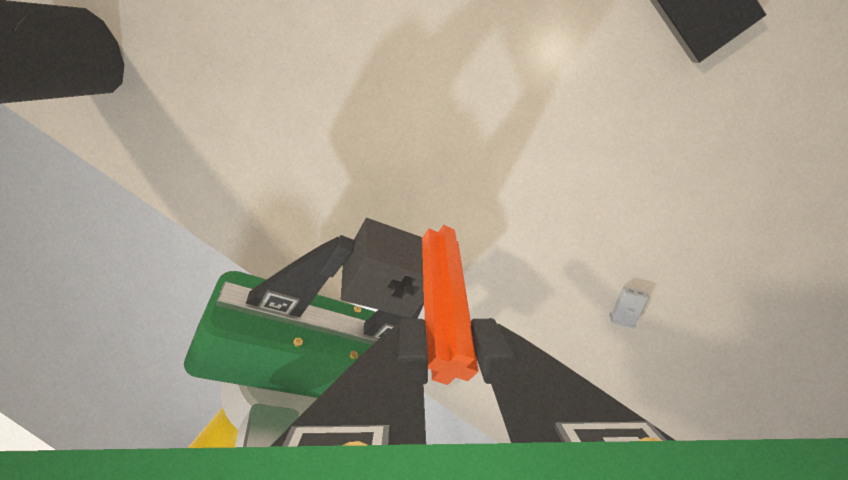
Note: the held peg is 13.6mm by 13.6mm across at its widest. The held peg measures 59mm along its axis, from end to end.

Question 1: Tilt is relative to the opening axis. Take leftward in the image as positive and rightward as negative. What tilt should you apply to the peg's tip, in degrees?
6°

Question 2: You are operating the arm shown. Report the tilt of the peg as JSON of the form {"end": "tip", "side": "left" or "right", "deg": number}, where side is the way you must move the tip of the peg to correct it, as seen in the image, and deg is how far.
{"end": "tip", "side": "left", "deg": 6}

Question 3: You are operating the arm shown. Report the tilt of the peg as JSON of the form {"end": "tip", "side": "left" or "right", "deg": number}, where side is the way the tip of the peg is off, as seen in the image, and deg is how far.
{"end": "tip", "side": "right", "deg": 6}

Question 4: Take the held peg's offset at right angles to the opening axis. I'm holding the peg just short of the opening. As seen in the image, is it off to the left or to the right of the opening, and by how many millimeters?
To the right, 18.6 mm

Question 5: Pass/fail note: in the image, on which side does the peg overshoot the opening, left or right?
Right

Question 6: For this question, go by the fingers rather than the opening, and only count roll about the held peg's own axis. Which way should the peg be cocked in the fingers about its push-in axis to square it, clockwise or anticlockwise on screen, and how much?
anticlockwise, 29°

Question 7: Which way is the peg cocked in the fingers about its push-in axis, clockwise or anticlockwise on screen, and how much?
clockwise, 29°

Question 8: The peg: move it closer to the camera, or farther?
Farther

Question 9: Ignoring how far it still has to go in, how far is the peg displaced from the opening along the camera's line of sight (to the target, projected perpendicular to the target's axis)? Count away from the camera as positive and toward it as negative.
-27.5 mm

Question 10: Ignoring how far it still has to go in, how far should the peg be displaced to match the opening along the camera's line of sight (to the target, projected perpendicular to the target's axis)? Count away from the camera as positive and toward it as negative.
+27.5 mm

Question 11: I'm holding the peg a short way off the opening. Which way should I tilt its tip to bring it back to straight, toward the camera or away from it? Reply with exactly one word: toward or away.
toward

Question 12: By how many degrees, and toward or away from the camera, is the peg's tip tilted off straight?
4 degrees, away from the camera.
